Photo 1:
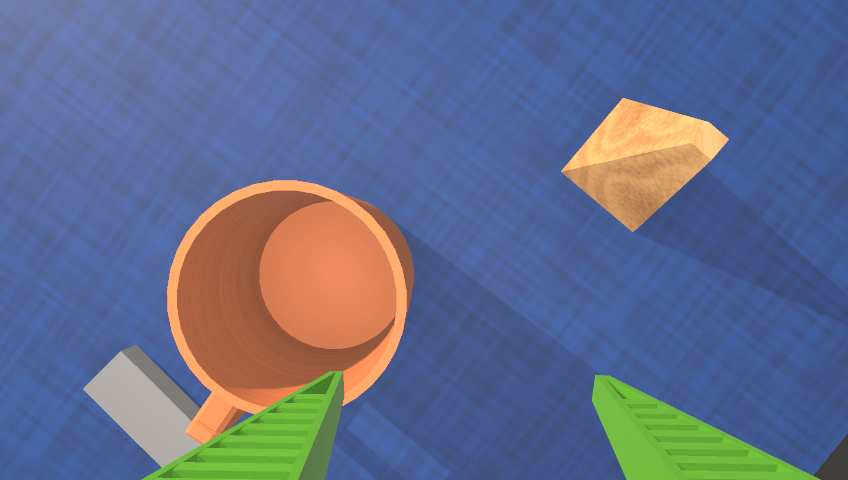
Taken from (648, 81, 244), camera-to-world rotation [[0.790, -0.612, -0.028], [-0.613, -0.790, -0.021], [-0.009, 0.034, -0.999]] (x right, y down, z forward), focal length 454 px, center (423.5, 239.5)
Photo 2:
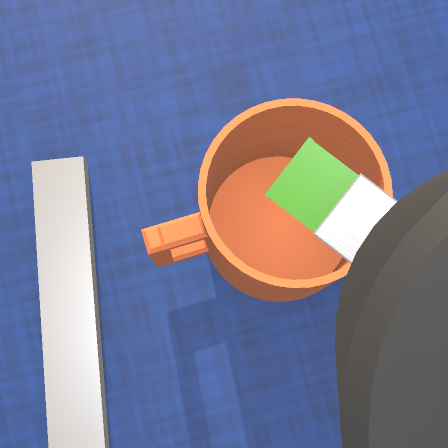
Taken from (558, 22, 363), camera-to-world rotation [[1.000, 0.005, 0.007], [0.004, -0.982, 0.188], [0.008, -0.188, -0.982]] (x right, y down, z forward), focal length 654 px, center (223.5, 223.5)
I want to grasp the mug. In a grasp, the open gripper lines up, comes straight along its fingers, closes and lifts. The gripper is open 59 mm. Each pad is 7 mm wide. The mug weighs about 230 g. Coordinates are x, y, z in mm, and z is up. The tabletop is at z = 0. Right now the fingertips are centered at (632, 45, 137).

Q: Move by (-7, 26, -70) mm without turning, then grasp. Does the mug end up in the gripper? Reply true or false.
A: true

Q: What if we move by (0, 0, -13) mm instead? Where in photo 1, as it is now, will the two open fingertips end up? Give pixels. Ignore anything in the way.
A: (352, 366) and (575, 370)

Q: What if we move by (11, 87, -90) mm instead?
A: (278, 136) and (415, 137)

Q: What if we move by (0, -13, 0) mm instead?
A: (377, 426) and (626, 430)

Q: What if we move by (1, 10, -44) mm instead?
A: (351, 313) and (529, 316)

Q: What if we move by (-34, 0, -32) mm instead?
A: (276, 414) and (467, 417)
